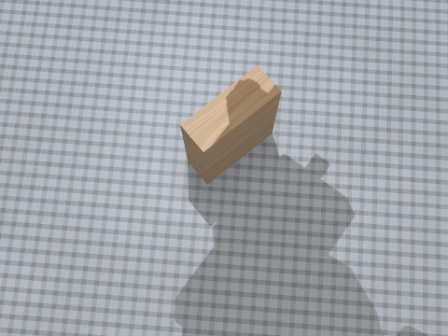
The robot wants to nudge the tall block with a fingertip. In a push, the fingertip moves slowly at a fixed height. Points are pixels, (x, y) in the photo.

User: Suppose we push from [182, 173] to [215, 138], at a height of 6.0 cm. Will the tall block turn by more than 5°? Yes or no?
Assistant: No
